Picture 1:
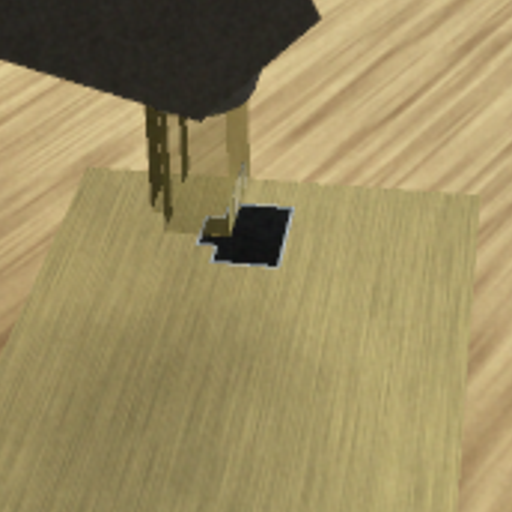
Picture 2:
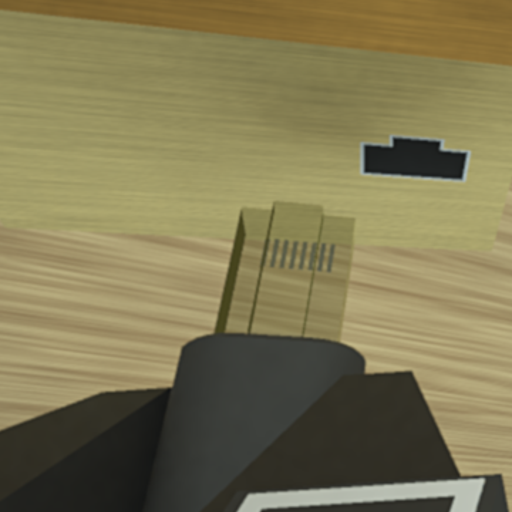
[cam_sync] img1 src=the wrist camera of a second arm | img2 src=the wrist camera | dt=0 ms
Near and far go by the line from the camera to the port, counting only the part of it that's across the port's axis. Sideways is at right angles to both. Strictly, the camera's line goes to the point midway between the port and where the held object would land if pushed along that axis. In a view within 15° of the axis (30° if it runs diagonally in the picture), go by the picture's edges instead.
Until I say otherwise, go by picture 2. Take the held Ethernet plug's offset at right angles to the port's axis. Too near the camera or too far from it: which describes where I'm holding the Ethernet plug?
Too near the camera.
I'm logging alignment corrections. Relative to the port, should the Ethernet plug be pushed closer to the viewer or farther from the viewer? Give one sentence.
It should be pushed farther from the viewer.
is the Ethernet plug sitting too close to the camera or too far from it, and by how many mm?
too close to the camera, 2 mm
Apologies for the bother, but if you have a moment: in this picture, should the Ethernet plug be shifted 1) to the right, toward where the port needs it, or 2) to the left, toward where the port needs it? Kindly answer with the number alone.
1
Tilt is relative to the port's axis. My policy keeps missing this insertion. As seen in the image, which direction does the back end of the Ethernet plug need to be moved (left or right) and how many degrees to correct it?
Right, 2.1 degrees
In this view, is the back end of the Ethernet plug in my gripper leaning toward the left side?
Yes
